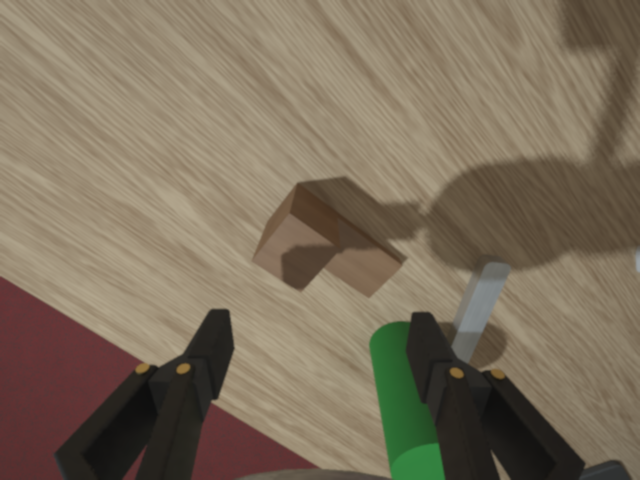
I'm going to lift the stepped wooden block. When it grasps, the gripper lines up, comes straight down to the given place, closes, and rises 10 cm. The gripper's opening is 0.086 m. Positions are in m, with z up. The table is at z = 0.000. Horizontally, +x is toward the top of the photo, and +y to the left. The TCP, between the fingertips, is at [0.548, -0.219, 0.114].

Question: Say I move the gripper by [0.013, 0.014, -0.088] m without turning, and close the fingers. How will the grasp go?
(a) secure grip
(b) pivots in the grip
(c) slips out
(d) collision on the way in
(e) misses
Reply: a

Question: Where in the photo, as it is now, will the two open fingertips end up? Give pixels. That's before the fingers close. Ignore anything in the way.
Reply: [242, 230] and [362, 232]

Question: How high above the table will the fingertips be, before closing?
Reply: 0.026 m

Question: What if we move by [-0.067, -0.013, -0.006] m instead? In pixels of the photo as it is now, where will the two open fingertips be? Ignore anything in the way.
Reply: [270, 410] and [414, 412]

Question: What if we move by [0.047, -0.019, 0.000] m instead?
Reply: [263, 243] and [465, 246]
